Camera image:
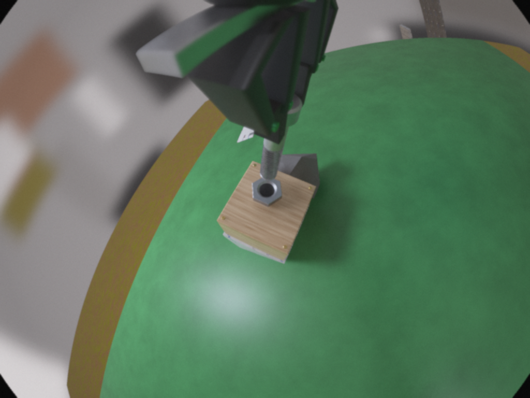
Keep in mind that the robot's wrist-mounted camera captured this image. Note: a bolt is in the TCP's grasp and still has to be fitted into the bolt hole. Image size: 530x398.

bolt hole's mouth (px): (266, 189)
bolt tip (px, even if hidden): (268, 173)
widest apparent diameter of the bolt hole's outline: 16 px
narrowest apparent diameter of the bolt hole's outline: 14 px
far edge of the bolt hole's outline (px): (267, 182)
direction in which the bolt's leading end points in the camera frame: [-0.09, 0.42, 0.90]
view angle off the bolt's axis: 33°
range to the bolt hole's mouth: 21.1 cm
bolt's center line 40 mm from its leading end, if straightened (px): (269, 145)
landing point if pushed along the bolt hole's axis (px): (267, 189)
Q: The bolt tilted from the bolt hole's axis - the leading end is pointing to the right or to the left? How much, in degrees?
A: left, 5°
